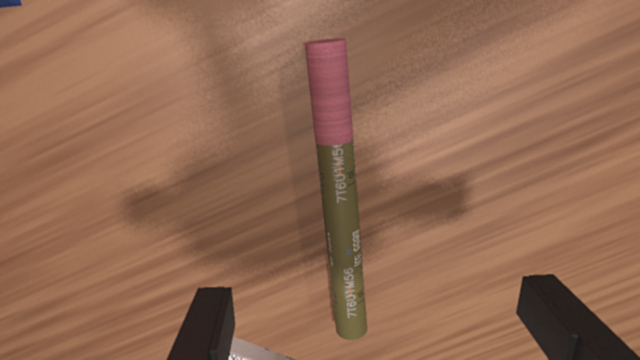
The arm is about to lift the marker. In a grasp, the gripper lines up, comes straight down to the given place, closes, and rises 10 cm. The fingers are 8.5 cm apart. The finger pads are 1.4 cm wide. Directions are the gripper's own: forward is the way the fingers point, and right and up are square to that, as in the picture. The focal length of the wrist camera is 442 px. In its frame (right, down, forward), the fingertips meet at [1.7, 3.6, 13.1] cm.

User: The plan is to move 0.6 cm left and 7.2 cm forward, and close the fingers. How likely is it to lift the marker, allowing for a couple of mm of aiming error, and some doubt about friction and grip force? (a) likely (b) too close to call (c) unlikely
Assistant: b
